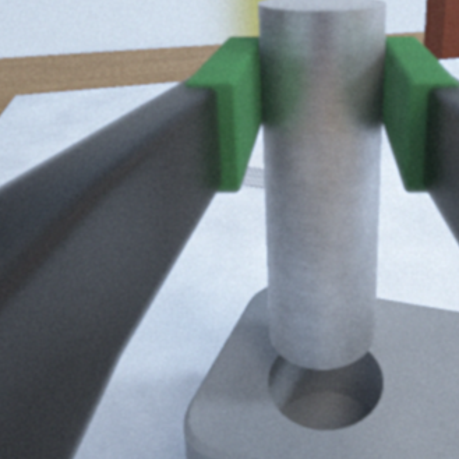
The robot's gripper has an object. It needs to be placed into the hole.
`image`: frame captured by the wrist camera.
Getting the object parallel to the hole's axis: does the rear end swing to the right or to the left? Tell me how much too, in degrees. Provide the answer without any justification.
0°
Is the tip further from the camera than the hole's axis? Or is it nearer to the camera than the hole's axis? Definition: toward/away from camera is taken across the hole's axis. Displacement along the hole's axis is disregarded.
Further
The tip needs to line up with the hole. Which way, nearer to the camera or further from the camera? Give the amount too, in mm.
4 mm nearer
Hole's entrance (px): (325, 377)
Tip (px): (322, 326)
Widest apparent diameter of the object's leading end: 106 px
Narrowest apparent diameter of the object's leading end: 77 px
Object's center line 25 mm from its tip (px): (322, 248)
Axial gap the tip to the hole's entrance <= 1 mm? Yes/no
No
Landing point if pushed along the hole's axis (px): (322, 365)
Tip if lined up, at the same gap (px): (325, 338)
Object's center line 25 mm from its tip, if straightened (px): (322, 248)
